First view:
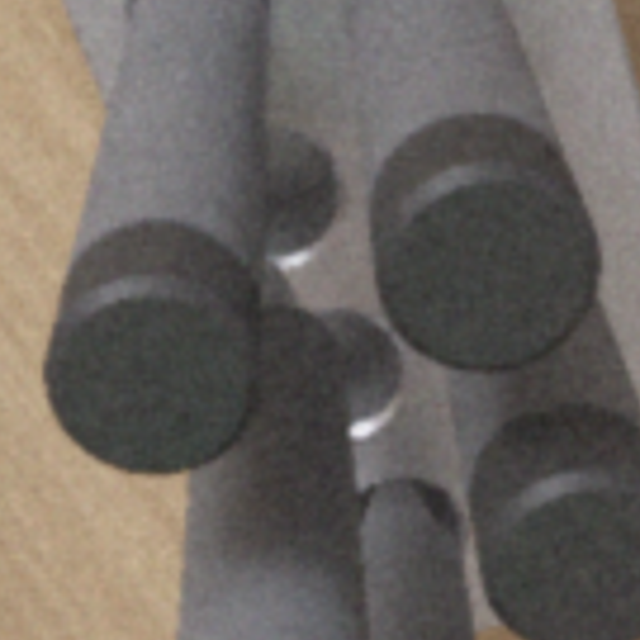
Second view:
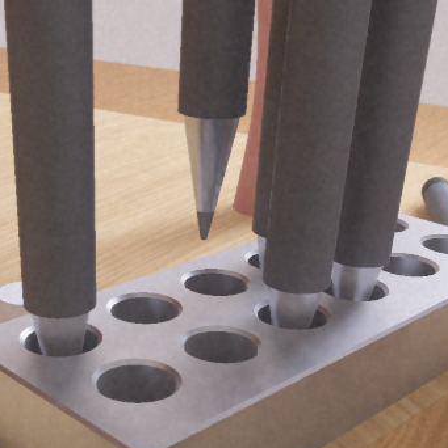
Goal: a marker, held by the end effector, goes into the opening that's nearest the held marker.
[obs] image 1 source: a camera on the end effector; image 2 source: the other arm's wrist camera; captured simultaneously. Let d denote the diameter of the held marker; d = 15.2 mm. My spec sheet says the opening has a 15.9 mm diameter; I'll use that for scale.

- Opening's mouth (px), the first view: (272, 198)
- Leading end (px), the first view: (270, 266)
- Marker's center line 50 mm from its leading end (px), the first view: (272, 463)
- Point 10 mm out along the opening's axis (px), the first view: (272, 228)
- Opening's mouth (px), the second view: (215, 281)
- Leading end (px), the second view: (203, 239)
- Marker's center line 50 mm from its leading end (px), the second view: (218, 10)
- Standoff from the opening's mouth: 11.6 mm
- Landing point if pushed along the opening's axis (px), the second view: (201, 283)
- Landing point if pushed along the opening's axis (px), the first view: (271, 230)
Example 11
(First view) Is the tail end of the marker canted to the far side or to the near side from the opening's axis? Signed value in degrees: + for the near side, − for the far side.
0
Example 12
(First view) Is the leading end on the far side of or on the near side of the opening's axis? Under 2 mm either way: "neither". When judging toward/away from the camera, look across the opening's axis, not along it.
Far side
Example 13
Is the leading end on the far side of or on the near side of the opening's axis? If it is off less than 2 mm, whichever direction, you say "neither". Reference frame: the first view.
Far side
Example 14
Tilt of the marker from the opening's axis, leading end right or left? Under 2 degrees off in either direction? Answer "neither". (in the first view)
neither
